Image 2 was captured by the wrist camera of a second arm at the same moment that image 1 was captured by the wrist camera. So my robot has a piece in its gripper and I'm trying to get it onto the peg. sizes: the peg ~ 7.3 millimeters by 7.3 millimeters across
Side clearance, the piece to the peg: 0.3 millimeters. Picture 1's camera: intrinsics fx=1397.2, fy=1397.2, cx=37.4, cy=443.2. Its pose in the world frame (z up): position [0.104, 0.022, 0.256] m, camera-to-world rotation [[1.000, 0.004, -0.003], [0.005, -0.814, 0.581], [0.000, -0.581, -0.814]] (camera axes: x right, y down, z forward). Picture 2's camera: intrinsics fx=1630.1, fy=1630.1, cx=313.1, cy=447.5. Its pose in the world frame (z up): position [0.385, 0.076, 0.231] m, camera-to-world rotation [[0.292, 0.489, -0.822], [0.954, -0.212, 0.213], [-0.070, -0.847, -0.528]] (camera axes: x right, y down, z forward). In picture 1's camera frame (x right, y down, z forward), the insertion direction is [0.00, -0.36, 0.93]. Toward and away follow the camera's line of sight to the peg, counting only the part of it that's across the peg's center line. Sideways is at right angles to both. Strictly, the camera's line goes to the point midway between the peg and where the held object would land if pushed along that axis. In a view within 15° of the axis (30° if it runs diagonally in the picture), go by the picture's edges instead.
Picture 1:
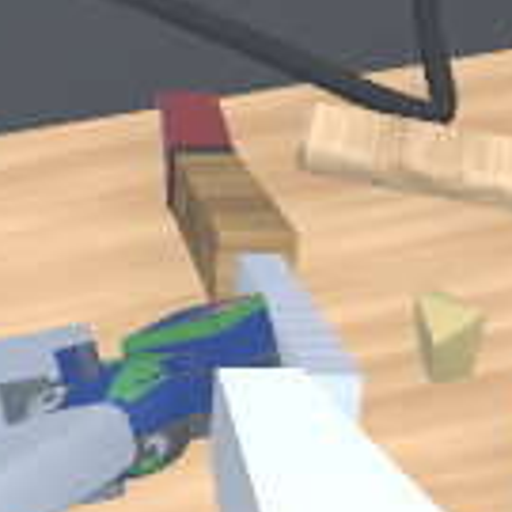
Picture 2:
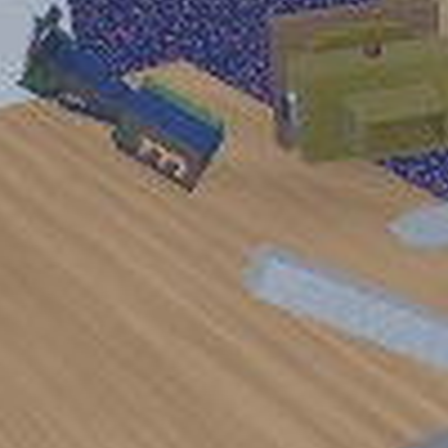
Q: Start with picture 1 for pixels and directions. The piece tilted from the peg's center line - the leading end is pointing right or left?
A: Right
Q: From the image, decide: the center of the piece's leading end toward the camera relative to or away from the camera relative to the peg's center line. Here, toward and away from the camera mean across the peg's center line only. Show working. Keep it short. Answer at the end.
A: Picture 1: leading end at (230,349), peg at (332,402)
Picture 2: leading end at (207,158), peg at (257,268)
Let g be the gap along the axis, d the offset away from picture 1's camera, and s the offset to the right in picture 1
s ≈ -8.1 mm
In picture 1 it looks -11.5 mm out along the axis: 0.39 g + 0.92 d + 0.05 s = -11.5
In picture 2 it looks 14.8 mm out along the axis: 0.91 g - 0.09 d - 0.4 s = 14.8
Solving: g = 11.0 mm, d = -16.7 mm
Final answer: Toward
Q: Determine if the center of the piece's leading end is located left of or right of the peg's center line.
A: Left
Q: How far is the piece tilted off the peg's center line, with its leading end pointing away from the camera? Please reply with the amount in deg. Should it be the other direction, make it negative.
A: 17
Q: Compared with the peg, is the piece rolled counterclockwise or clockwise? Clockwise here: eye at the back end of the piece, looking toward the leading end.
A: Counterclockwise
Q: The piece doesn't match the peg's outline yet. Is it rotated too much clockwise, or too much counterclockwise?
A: It's rotated too much counterclockwise.
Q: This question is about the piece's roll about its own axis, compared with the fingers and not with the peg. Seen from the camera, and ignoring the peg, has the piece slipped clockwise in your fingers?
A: No
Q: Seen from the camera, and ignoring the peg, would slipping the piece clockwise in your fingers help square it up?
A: Yes
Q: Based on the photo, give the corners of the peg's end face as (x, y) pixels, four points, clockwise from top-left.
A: (305,375), (362,375), (358,429), (301,429)
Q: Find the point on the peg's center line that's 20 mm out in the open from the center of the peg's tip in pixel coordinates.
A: (365,460)
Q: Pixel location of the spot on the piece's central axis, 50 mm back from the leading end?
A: (22,476)
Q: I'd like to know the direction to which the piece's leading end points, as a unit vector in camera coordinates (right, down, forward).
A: [0.49, -0.28, 0.82]
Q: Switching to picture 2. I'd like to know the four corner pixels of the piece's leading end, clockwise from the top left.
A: (224,121), (226,135), (190,193), (187,182)
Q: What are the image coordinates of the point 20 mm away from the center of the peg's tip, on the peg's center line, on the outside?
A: (153,227)
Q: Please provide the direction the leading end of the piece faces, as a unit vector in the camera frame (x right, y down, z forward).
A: [0.86, 0.51, 0.02]
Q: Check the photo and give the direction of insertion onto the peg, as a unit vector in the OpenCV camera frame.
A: [0.83, 0.28, 0.47]
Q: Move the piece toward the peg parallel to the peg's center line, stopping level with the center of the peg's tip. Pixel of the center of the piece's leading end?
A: (261,181)
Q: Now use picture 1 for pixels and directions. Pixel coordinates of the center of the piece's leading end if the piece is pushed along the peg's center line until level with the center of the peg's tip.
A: (219,323)
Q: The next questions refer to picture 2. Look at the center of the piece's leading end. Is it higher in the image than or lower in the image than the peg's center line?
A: Higher
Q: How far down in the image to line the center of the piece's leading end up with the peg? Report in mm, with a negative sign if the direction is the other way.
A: 14.0
